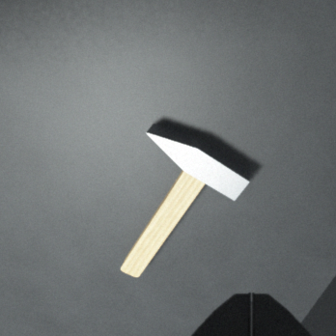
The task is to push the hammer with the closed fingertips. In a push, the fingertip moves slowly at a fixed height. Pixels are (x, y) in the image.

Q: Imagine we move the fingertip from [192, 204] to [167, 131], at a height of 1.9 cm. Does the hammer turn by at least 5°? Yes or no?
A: Yes

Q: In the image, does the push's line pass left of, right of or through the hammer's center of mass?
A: Left of it

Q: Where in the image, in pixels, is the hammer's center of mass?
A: [202, 170]
